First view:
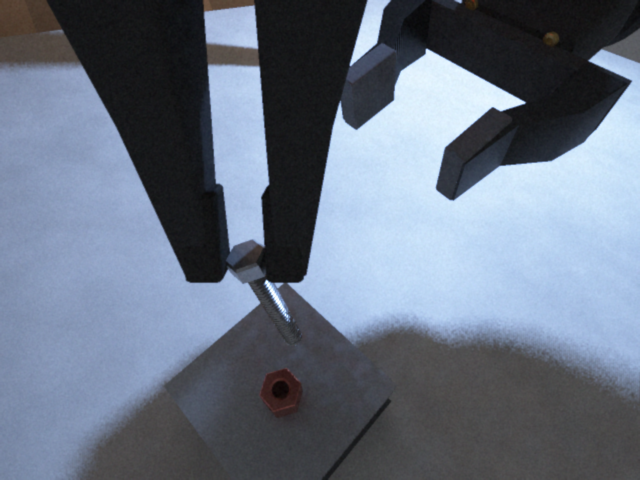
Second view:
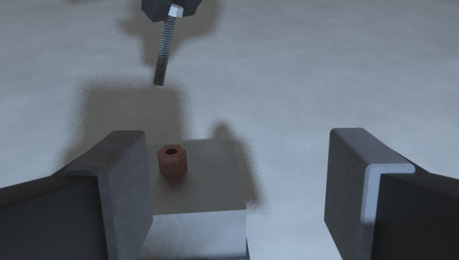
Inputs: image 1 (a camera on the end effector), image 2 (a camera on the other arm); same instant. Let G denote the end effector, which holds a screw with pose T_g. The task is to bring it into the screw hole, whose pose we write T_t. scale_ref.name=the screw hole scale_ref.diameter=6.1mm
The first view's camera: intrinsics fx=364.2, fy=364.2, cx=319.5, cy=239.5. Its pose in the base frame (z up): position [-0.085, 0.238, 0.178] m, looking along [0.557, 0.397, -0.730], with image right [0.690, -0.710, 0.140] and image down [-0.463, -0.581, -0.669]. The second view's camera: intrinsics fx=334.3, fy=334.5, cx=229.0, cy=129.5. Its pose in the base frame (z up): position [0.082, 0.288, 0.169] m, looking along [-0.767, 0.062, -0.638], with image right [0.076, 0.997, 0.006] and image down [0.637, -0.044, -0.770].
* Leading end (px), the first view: (293, 338)
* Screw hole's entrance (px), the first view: (280, 388)
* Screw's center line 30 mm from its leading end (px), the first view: (253, 268)
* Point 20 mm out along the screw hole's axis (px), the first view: (274, 374)
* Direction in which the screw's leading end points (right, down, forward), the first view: [0.23, 0.67, 0.71]
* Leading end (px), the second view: (157, 84)
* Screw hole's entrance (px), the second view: (171, 150)
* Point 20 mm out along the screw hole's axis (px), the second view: (167, 116)
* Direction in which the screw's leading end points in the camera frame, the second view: [-0.26, 0.88, 0.39]
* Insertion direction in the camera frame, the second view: [0.01, 0.88, 0.47]
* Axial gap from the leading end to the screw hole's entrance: 40 mm
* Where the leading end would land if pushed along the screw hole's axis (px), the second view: (166, 159)
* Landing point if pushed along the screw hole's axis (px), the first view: (300, 376)
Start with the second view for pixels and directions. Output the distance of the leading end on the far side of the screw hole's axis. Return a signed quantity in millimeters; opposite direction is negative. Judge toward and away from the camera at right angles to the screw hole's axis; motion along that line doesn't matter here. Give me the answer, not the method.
-8
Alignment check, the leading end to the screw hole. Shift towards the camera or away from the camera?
Away
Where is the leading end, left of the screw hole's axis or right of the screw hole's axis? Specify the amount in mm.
Left, 3 mm
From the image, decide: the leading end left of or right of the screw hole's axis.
Left
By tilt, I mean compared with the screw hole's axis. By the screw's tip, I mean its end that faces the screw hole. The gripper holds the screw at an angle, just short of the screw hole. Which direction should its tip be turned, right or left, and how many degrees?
Right, 16 degrees
